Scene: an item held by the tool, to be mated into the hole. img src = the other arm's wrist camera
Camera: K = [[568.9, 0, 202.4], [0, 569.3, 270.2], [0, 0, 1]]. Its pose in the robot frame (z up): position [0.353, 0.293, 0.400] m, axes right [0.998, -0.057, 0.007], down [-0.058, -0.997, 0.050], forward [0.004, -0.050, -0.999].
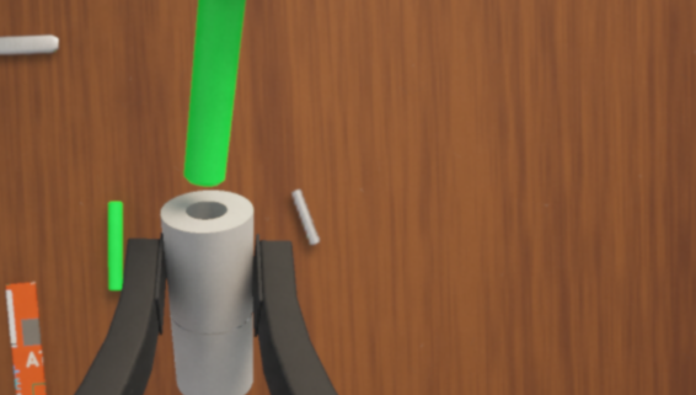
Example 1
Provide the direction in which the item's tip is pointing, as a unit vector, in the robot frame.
[-0.14, -0.90, -0.42]
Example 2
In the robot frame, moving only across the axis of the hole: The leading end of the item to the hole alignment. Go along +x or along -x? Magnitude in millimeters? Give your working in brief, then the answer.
Move right ≈ 0.4 mm, along [1.00, -0.01, 0.01]
Move to the far side ≈ -1.3 mm, along [0.02, 0.50, -0.87]
x: 0.4 × 1.0 + -1.3 × 0.02 = 0.4 mm
So: +x, 0.4 mm
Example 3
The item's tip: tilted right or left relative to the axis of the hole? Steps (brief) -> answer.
Tip at [203, 180]
30 mm back along its center line: [217, 45]
If it were straight, that would be at [197, 46]
The difference has a component of 20.4 px right
At about 4.77 px/mm, that's 20.4 / 4.77 = 4.3 mm
Its tail end leans asin(4.3 / 30) = 8° that way, so its tip points left
So: Left
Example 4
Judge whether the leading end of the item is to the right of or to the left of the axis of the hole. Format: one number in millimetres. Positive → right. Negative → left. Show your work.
Tip at [203, 180], hole at [206, 210]
Gap along the axis ≈ 7.0 mm
Pushed straight in, it lands at [205, 207]
Its miss has a component of 1.6 px left
Scale that way ≈ 4.14 px/mm
Offset = 1.6 / 4.14 = 0.4 mm
So: -0.4
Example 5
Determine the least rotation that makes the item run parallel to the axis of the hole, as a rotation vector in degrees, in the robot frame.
[5, -4, 7]
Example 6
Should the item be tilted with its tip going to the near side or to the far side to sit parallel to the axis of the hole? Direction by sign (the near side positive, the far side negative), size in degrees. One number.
-5
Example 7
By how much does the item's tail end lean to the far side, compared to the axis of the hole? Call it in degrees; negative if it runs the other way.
5
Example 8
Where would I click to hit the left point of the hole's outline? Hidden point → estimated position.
[185, 211]
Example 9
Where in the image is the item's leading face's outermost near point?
[204, 186]
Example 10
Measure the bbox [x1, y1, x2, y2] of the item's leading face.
[187, 175, 219, 186]
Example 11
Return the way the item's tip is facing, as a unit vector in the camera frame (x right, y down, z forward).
[-0.10, 0.88, 0.46]
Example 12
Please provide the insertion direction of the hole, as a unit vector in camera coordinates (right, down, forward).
[0.05, 0.84, 0.54]
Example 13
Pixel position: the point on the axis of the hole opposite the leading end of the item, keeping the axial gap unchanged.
[205, 183]
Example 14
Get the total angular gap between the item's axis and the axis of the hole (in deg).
10°
